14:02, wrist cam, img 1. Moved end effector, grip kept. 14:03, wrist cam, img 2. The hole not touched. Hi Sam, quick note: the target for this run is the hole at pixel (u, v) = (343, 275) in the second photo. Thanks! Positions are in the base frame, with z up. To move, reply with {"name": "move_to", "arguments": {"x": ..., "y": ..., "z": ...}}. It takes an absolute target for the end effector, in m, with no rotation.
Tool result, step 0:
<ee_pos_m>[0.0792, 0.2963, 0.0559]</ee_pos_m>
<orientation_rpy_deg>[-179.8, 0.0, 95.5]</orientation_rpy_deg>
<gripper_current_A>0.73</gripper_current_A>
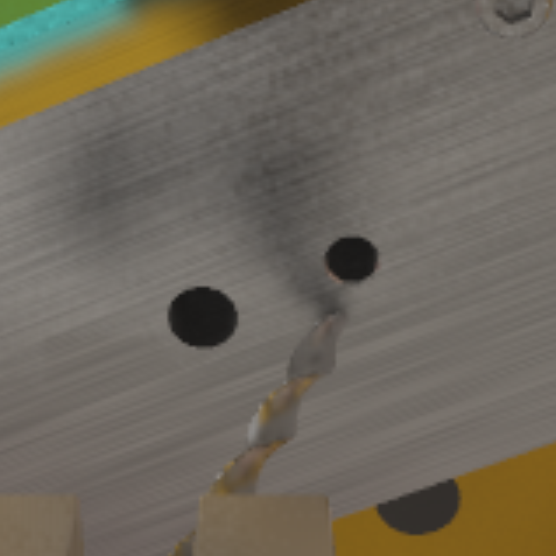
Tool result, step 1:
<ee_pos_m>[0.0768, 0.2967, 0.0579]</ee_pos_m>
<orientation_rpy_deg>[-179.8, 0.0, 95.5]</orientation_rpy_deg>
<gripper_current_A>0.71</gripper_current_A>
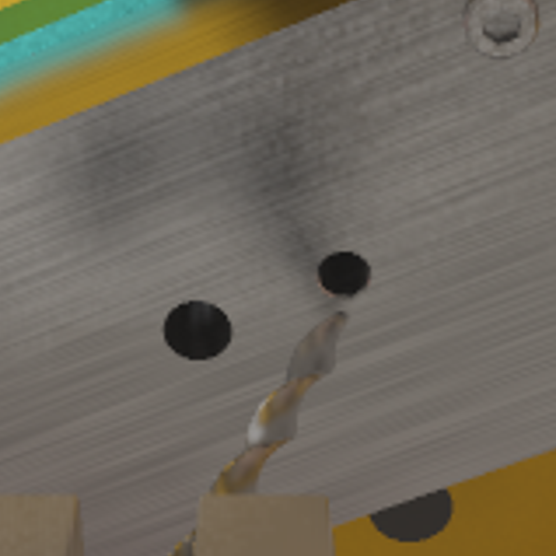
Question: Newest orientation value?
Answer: [-179.8, 0.0, 95.5]
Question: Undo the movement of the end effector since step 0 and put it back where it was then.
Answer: {"name": "move_to", "arguments": {"x": 0.0792, "y": 0.2963, "z": 0.0559}}
